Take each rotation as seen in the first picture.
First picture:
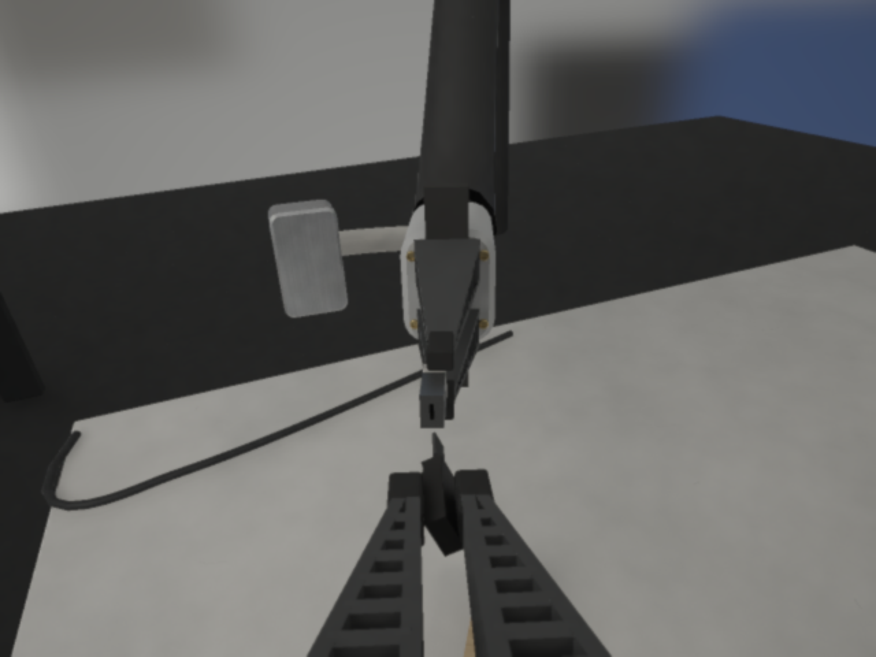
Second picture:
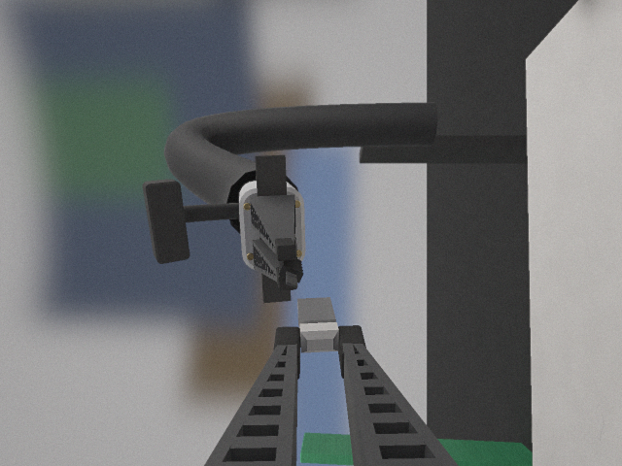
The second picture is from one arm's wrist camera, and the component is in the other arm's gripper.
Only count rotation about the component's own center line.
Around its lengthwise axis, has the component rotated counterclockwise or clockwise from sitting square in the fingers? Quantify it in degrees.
counterclockwise, 25 deg
